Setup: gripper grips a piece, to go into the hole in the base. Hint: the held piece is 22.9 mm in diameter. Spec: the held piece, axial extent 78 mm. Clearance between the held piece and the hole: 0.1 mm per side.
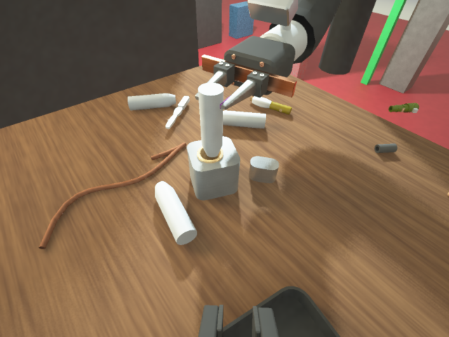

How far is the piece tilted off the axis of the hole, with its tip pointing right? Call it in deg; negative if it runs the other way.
0

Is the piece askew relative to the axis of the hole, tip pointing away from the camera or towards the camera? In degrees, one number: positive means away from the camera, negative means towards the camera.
0
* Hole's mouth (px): (210, 152)
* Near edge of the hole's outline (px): (210, 159)
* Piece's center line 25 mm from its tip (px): (212, 135)
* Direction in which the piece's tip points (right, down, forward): [-0.02, 0.70, 0.71]
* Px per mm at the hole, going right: 0.9
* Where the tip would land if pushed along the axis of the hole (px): (212, 153)
